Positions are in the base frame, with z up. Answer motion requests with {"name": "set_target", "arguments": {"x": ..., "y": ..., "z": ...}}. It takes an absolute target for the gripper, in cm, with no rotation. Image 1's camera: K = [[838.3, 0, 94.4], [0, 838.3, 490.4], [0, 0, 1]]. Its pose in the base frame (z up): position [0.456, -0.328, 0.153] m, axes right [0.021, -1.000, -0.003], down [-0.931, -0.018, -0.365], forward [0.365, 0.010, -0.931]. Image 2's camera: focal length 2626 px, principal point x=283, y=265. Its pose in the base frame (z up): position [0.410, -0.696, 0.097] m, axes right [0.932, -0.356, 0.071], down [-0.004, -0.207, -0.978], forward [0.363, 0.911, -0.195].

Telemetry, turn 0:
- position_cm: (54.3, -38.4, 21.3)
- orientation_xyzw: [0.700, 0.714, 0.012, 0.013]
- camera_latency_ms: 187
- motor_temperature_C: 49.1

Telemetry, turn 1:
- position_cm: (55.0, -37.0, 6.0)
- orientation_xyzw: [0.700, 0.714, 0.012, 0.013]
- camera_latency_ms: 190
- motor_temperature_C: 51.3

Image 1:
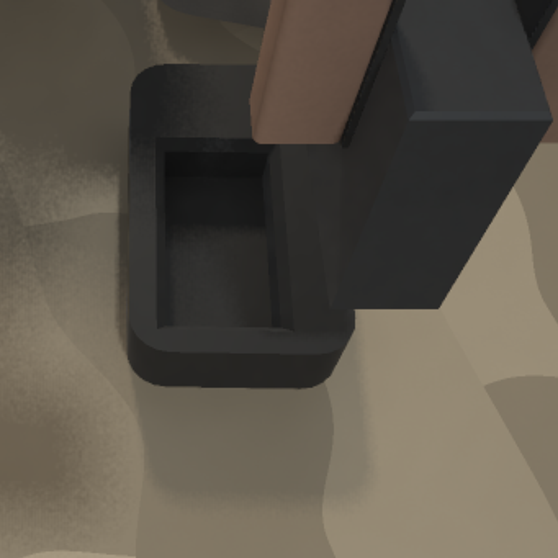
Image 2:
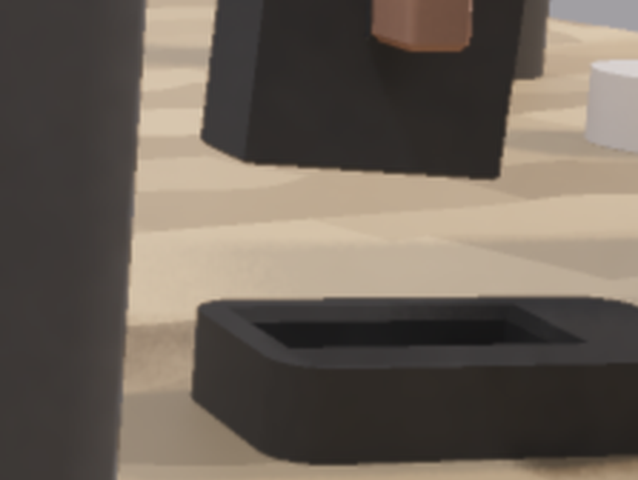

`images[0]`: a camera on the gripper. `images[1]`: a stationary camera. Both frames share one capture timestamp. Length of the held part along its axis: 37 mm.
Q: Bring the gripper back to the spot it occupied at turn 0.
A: {"name": "set_target", "arguments": {"x": 54.3, "y": -38.4, "z": 21.3}}

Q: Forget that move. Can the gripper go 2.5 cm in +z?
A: {"name": "set_target", "arguments": {"x": 55.0, "y": -37.0, "z": 8.5}}
